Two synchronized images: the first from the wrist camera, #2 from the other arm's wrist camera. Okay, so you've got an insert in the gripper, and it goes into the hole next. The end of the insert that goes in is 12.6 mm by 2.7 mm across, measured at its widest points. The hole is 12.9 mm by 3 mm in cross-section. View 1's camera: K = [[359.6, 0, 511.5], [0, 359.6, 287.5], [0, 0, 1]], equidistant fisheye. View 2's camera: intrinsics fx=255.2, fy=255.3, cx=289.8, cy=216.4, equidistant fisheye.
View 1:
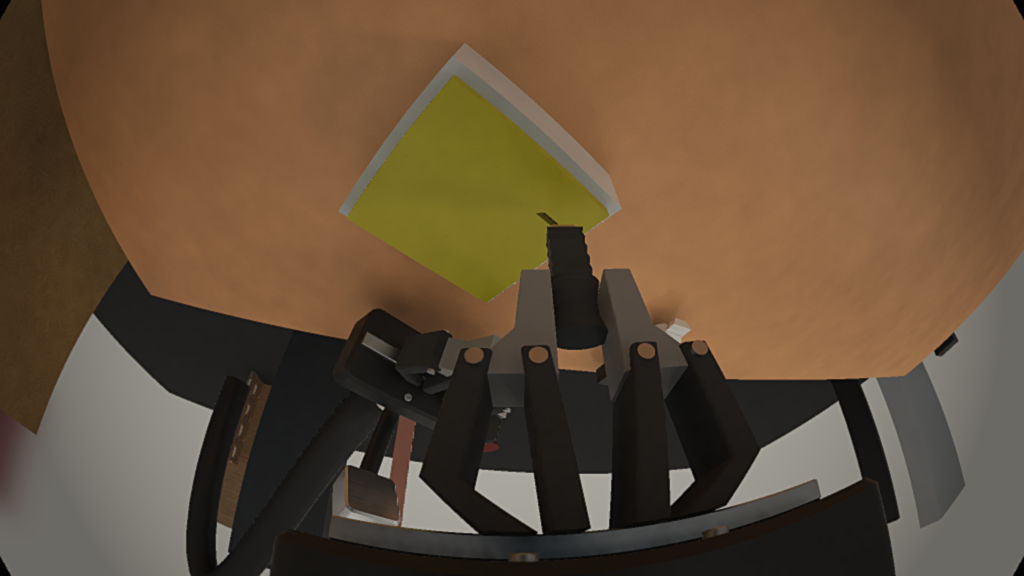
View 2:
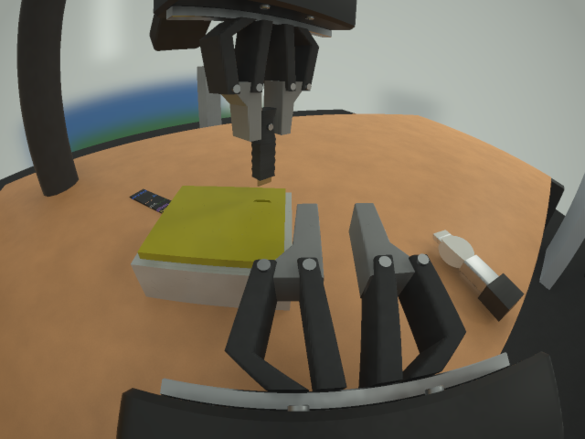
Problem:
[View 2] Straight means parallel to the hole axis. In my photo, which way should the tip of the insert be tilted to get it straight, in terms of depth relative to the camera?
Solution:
Away from the camera
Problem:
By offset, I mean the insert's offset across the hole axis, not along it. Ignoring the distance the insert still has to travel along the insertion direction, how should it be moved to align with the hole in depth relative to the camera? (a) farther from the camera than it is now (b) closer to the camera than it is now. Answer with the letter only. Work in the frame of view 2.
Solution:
b
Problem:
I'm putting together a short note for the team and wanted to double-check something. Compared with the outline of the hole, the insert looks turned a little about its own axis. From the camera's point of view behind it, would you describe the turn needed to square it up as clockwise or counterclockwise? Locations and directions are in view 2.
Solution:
Clockwise
